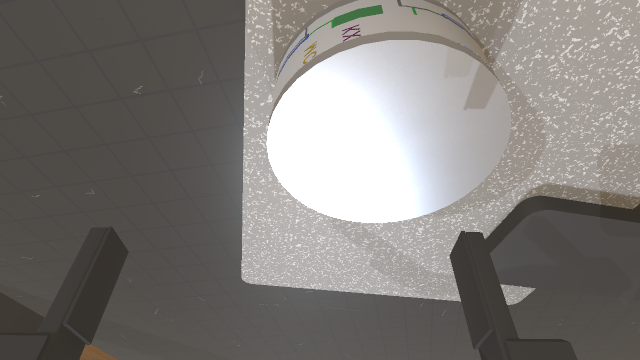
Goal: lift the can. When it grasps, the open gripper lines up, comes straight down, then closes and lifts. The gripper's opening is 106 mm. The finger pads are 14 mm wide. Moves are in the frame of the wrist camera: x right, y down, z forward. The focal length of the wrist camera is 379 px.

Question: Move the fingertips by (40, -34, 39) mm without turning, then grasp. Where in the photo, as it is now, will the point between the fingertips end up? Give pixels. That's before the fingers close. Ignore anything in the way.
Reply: (389, 144)

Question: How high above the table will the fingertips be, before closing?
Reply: 15 mm

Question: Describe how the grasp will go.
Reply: It's held firmly, and lifts cleanly.

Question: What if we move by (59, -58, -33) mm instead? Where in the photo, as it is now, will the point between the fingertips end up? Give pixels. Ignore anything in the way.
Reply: (532, 15)
